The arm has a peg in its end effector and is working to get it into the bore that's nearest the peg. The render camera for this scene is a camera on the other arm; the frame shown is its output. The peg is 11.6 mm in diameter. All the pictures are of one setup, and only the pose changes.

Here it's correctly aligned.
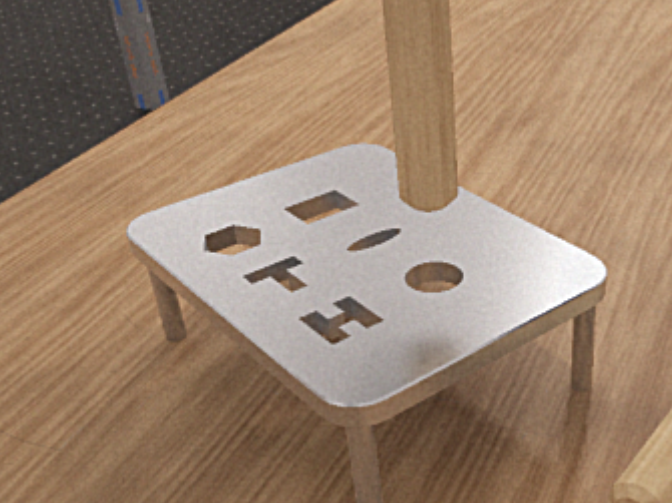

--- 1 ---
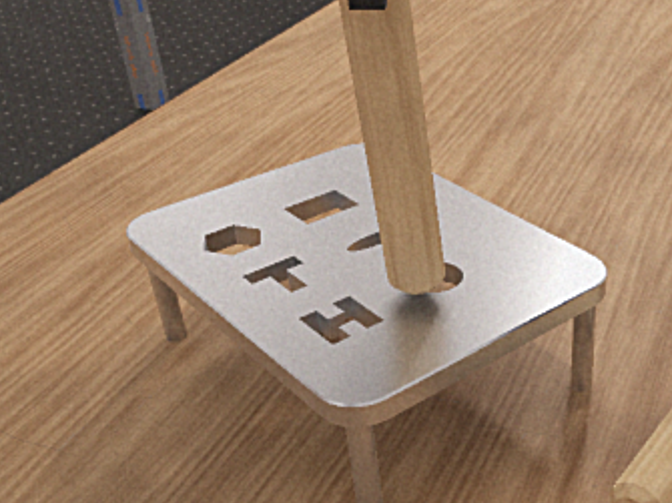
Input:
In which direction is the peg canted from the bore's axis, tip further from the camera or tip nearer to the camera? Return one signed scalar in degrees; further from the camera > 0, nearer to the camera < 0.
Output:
2
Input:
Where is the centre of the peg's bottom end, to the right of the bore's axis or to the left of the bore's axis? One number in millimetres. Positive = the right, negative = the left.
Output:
-3
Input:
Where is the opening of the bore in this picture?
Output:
[434, 276]
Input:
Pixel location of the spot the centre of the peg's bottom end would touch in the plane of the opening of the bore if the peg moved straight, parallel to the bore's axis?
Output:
[418, 292]
